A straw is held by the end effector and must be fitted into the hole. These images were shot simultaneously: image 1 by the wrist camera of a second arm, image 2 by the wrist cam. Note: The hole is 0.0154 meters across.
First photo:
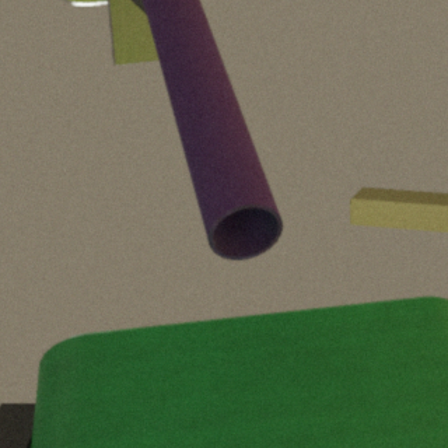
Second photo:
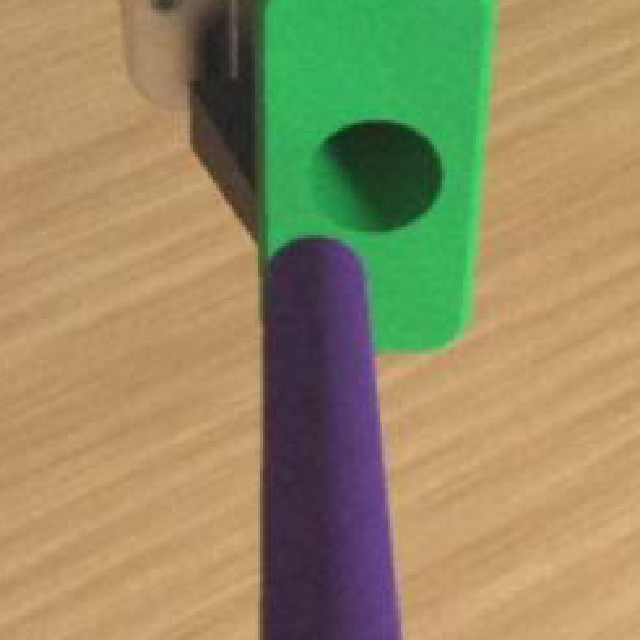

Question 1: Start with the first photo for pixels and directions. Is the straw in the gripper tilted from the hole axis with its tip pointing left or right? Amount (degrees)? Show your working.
Tip at [245, 233]
50 mm back along its center line: [184, 43]
If it were straight, that would be at [216, 37]
The difference has a component of 32.4 px left
At about 5.44 px/mm, that's 32.4 / 5.44 = 6.0 mm
Its back end leans asin(6.0 / 50) = 7° that way, so its tip points right
So: right, 7°
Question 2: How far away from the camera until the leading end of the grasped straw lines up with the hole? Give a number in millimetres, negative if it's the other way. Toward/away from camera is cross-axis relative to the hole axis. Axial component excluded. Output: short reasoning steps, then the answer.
The first photo: tip at [245, 233], hole at [258, 375]
The second photo: tip at [314, 280], hole at [375, 177]
Let g be the gap along the axis, d the offset away from the first photo's camera, and s the offset to the right in the first photo
s ≈ 1.1 mm
In the first photo it looks 19.2 mm out along the axis: 0.82 g - 0.57 d = 19.2
In the second photo it looks -7.1 mm across the axis (right is positive): 0.98 d - 0.17 s = -7.1
Solving: g = 18.5 mm, d = -7.1 mm
So: 7.1
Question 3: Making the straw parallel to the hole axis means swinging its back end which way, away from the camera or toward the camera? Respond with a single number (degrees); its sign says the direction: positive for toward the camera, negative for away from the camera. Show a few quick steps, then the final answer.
Tip at [245, 233]
50 mm back along its center line: [184, 43]
If it were straight, that would be at [216, 37]
The difference has a component of 0.2 px away from the camera
At about 4.52 px/mm, that's 0.2 / 4.52 = 0.0 mm
Its back end leans asin(0.0 / 50) = 0° that way
So: 0
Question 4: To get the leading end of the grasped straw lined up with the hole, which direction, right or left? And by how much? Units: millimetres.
left, 1.1 mm
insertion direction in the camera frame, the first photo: [0.15, 0.60, -0.78]
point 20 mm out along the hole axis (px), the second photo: [383, 285]
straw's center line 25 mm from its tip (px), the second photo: [320, 420]
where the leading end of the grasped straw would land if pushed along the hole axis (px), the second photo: [312, 181]
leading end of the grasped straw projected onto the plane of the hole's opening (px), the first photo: [262, 340]
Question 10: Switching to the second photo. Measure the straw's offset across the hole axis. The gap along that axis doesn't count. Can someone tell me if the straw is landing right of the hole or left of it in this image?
It's landing left of it.
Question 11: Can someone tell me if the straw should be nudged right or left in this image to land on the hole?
It should be nudged right.
